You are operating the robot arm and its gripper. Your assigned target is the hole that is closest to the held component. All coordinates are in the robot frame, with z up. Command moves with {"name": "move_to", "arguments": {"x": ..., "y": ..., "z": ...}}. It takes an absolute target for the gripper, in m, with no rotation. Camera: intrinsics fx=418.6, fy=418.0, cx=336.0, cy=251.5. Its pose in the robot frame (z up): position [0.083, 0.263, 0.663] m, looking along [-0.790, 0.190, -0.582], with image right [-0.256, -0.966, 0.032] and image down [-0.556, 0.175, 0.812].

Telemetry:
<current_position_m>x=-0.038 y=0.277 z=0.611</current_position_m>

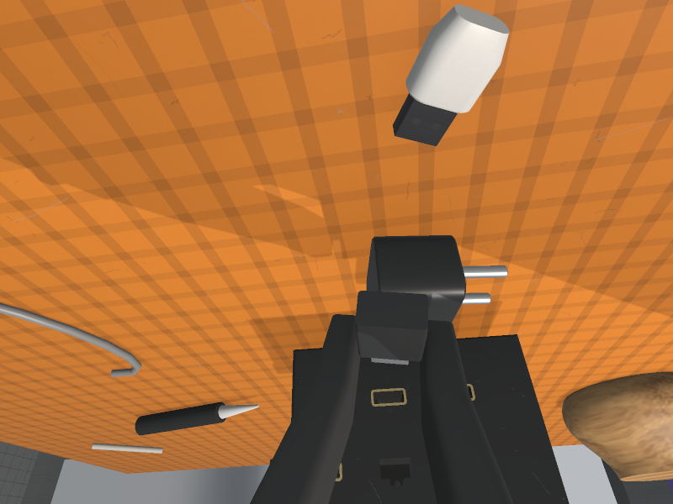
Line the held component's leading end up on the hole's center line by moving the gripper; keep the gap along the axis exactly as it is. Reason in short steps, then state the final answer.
Now at x=-0.038 y=0.277 z=0.611
Move by x=0.000 y=0.000 z=0.001
x: -0.038 + 0.000 = -0.038
y: 0.277 + 0.000 = 0.277
z: 0.611 + 0.001 = 0.612
Final answer: {"name": "move_to", "arguments": {"x": -0.038, "y": 0.277, "z": 0.612}}
